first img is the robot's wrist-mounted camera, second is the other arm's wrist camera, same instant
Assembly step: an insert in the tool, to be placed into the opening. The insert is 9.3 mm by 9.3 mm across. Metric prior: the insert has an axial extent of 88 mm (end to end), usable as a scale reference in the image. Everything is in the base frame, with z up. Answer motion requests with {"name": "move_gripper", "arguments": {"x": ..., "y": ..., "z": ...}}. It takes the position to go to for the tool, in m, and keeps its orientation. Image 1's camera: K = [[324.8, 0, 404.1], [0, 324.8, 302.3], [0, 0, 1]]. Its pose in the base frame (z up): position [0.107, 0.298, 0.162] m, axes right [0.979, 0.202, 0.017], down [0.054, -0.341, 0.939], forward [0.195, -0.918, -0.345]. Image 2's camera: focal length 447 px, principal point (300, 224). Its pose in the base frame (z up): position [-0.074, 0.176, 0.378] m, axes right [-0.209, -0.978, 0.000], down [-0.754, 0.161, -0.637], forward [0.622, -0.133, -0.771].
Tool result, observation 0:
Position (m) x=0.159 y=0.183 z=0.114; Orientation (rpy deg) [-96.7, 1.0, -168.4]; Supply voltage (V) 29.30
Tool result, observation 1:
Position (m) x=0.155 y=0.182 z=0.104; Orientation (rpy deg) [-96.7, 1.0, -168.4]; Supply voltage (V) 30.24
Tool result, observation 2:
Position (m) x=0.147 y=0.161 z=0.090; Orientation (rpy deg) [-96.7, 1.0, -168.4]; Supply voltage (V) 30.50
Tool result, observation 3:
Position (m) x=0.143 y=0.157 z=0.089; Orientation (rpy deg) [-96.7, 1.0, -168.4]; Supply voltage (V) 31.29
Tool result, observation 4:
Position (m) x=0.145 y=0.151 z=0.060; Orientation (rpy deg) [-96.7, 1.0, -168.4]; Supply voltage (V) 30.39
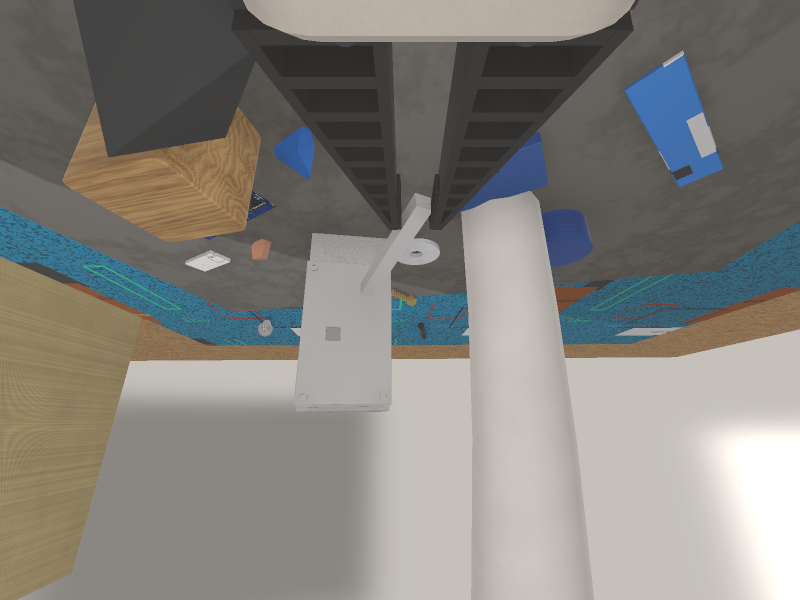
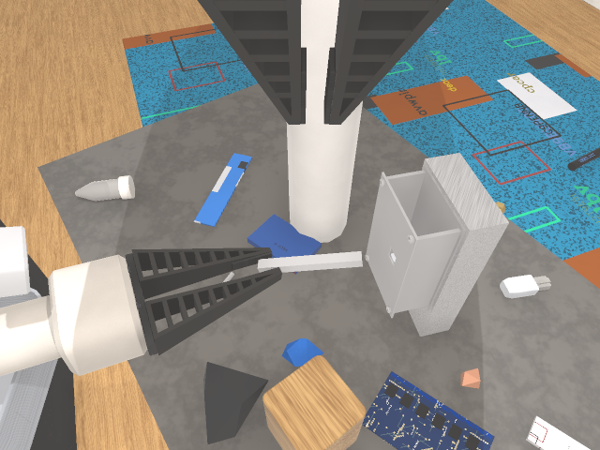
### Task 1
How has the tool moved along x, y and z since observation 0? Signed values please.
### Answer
x=-0.014 y=-0.032 z=-0.054
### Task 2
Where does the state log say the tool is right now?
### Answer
x=0.145 y=0.151 z=0.060
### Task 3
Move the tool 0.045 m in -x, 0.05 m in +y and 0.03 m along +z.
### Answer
{"name": "move_gripper", "arguments": {"x": 0.100, "y": 0.201, "z": 0.090}}
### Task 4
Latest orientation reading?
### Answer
[-96.7, 1.0, -168.4]
